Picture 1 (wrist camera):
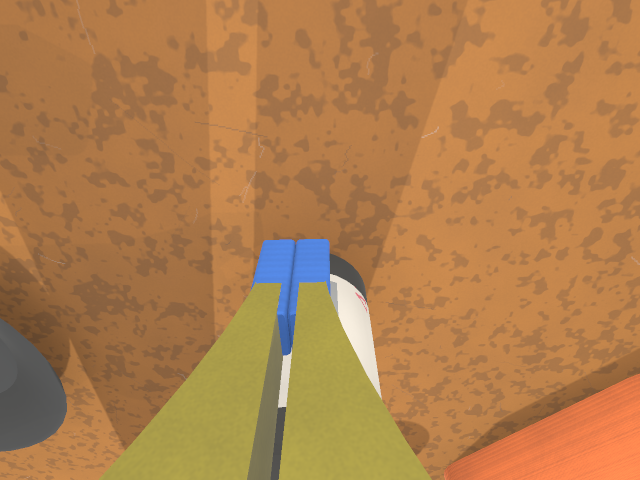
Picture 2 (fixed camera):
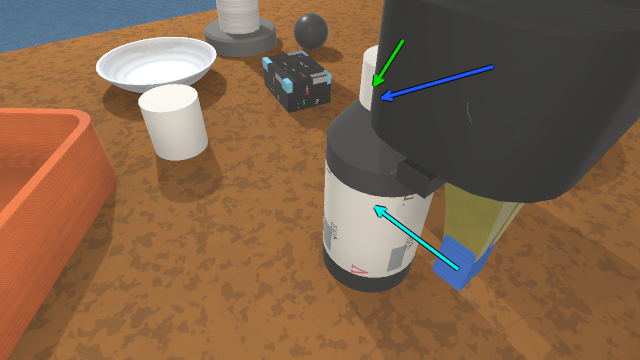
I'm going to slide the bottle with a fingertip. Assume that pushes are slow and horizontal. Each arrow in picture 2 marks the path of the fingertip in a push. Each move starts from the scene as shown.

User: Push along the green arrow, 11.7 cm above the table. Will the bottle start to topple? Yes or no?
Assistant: Yes

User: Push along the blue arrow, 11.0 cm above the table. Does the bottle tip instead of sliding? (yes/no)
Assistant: yes
